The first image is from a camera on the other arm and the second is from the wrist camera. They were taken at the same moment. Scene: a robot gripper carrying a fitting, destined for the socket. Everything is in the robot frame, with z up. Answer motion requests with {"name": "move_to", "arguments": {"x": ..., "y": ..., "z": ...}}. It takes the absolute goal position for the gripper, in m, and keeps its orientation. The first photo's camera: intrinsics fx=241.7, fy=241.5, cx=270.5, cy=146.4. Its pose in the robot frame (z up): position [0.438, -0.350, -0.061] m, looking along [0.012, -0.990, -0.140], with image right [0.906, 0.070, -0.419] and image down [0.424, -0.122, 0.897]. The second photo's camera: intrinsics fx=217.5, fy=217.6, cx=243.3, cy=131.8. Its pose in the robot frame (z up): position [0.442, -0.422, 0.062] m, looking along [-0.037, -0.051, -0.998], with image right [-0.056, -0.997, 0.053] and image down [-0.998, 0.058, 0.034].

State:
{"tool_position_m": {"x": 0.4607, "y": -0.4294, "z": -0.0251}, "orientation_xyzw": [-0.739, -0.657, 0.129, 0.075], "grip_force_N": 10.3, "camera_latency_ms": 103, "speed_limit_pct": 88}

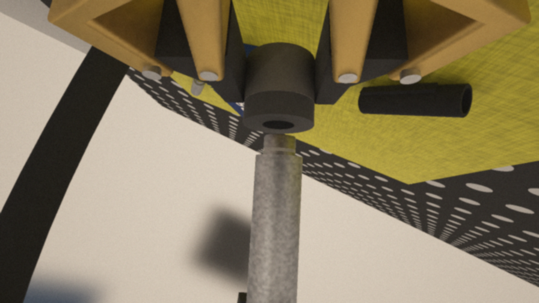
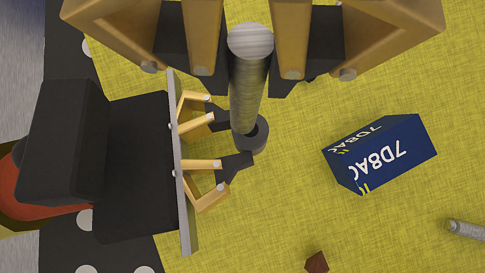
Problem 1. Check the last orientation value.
[-0.739, -0.657, 0.129, 0.075]
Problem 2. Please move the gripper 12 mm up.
{"name": "move_to", "arguments": {"x": 0.4607, "y": -0.4294, "z": -0.0131}}
